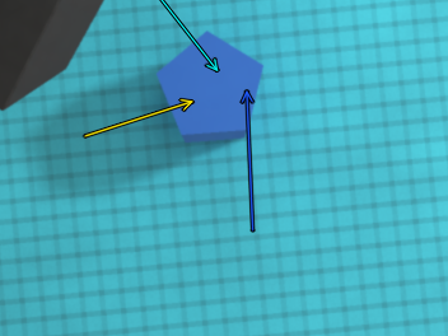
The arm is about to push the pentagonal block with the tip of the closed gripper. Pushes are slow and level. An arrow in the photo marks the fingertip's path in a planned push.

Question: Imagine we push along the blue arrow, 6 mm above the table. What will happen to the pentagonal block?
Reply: It slides, and turns counterclockwise by about 25° (seen from above).
